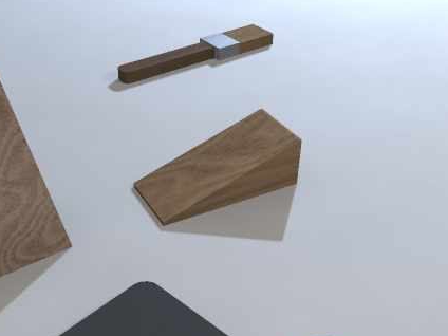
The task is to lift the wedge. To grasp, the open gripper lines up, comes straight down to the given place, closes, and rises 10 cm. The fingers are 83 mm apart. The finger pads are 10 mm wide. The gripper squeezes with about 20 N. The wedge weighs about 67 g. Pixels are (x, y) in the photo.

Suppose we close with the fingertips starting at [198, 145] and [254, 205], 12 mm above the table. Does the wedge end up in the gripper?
Yes
